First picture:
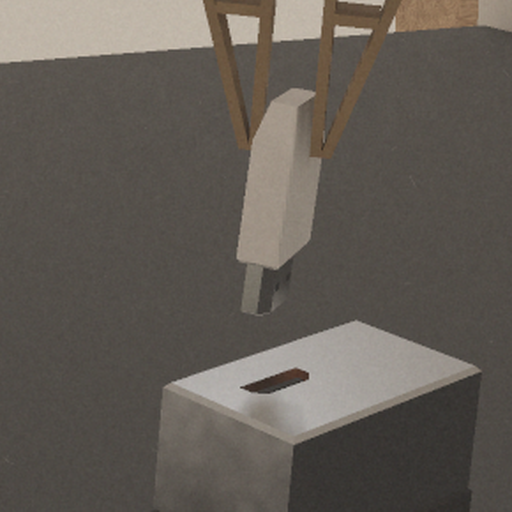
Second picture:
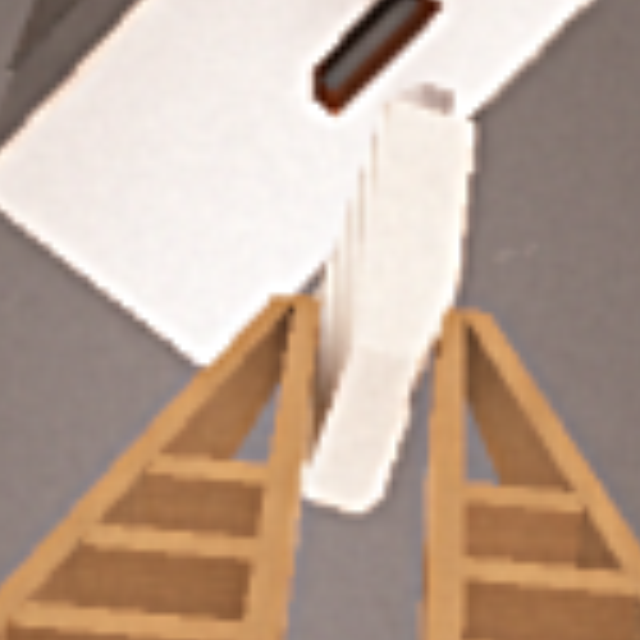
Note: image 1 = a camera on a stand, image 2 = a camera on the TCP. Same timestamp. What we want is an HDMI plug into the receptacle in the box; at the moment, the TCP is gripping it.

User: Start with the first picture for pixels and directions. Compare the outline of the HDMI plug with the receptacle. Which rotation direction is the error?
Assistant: Counterclockwise
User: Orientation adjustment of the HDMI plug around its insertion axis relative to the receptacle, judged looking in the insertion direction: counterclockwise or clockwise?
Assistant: clockwise
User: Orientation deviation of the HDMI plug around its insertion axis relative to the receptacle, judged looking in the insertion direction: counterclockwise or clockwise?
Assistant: counterclockwise
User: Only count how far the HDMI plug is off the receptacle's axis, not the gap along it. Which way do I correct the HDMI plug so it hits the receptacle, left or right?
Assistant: right
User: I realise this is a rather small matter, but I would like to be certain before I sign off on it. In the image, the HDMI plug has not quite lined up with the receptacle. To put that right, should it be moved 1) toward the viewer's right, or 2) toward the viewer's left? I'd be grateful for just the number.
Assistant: 1
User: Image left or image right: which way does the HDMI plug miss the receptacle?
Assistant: Image left
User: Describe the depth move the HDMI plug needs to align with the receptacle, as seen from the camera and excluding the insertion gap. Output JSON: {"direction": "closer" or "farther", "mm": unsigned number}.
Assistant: {"direction": "closer", "mm": 3.3}
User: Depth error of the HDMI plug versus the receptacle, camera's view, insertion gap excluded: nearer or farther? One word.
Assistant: farther
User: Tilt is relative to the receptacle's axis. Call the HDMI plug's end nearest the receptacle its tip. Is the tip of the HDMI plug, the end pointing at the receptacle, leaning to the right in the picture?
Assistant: No
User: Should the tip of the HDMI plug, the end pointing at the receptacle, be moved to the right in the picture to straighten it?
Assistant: Yes
